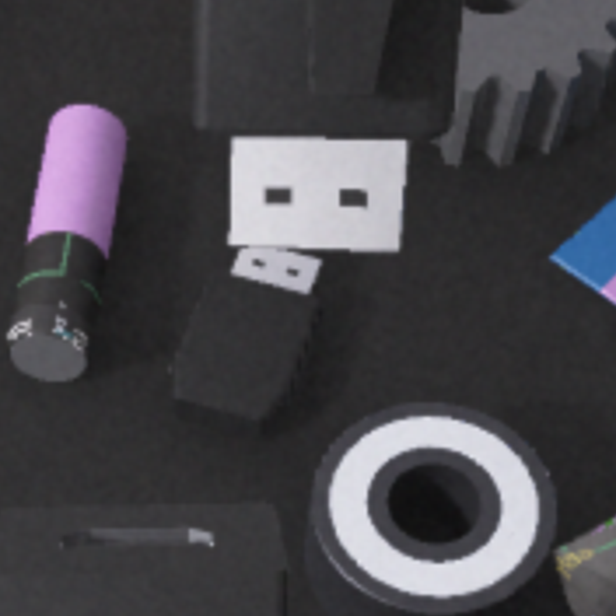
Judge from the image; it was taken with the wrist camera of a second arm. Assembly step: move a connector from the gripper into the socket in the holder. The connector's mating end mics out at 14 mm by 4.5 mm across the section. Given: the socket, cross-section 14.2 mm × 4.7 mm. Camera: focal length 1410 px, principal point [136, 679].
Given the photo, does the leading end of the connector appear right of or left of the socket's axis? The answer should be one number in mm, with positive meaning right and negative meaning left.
15.9
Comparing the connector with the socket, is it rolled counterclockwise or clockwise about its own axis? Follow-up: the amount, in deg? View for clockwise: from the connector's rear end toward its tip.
Clockwise, 13°
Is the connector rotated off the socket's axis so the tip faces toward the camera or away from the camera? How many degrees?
0°
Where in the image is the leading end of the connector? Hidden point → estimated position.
[316, 246]
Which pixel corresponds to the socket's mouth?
[136, 537]
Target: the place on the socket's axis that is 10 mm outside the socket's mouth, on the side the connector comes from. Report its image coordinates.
[133, 434]
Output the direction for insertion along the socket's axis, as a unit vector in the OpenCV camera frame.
[0.02, 0.89, 0.45]
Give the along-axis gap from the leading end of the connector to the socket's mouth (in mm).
26.5 mm
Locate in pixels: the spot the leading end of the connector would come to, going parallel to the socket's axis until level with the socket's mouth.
[306, 540]
